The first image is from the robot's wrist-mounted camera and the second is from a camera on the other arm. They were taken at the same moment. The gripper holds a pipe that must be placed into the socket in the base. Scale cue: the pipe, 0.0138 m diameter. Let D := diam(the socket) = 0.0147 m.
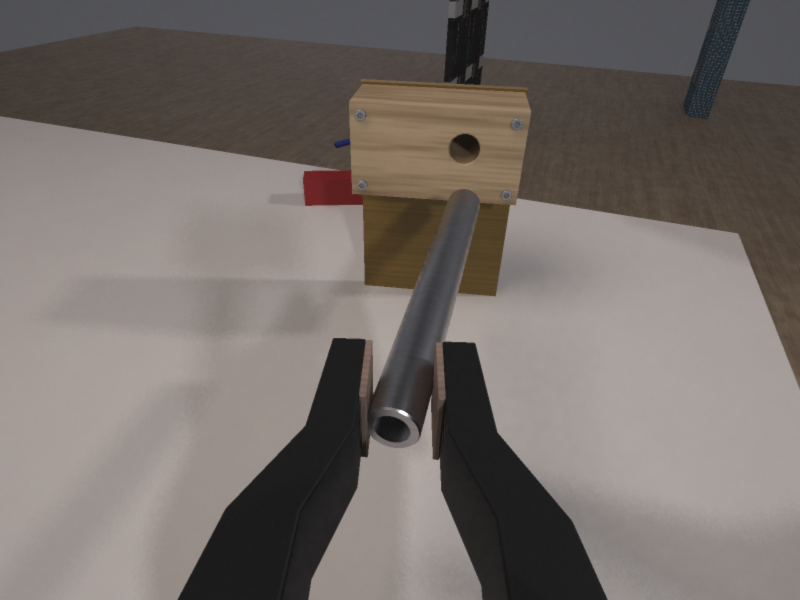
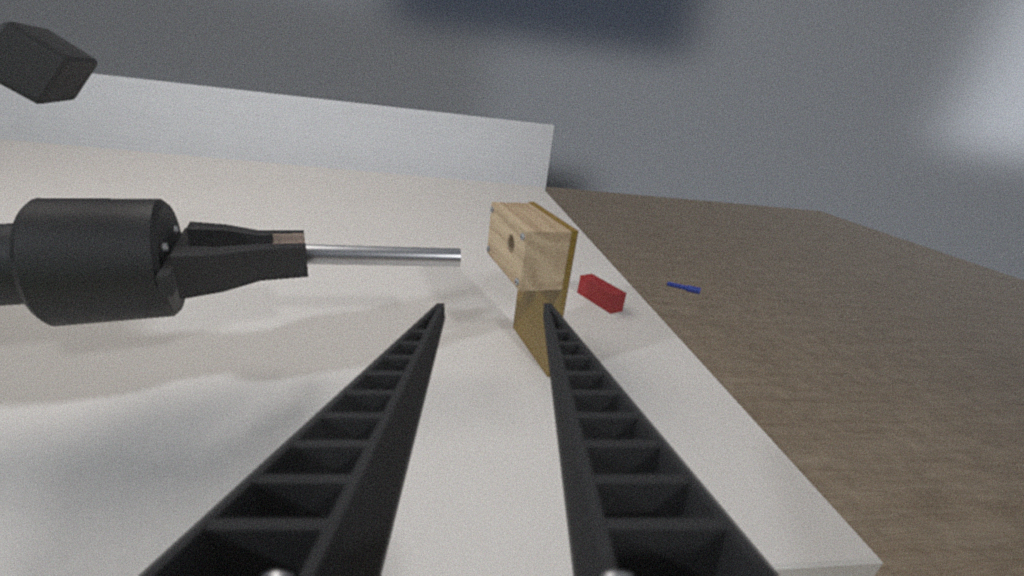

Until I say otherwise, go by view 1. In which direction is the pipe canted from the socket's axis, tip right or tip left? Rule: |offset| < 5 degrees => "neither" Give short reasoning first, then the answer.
Tip at [463, 204]
50 mm back along its center line: [444, 264]
If it were straight, that would be at [461, 265]
The difference has a component of 16.5 px left
At about 2.88 px/mm, that's 16.5 / 2.88 = 5.7 mm
Its tail end leans asin(5.7 / 50) = 7° that way, so its tip points right
Answer: right

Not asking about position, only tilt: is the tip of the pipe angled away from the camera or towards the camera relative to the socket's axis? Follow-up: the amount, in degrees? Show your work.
Tip at [463, 204]
50 mm back along its center line: [444, 264]
If it were straight, that would be at [461, 265]
The difference has a component of 0.3 px towards the camera
At about 2.44 px/mm, that's 0.3 / 2.44 = 0.1 mm
Its tail end leans asin(0.1 / 50) = 0° that way
Answer: 0 degrees

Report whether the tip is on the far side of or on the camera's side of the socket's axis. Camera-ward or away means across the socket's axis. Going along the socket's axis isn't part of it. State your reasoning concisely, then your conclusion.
View 1: tip at [463, 204], socket at [464, 149]
View 2: tip at [459, 257], socket at [510, 244]
Let g be the gap along the axis, d the offset away from view 1's camera, and s the offset to the right in view 1
s ≈ 1.0 mm
In view 1 it looks 22.4 mm out along the axis: 0.33 g + 0.94 d - 0.01 s = 22.4
In view 2 it looks 38.2 mm out along the axis: 0.94 g + 0.1 d - 0.34 s = 38.2
Solving: g = 40.0 mm, d = 9.8 mm
Answer: far side

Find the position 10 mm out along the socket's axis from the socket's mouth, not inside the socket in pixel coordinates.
[464, 157]

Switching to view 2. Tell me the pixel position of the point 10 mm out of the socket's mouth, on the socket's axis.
[498, 244]

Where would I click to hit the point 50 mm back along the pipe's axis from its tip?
[390, 256]

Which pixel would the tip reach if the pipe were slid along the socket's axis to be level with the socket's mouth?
[509, 256]

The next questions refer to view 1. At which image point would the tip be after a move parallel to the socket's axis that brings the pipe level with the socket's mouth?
[465, 169]
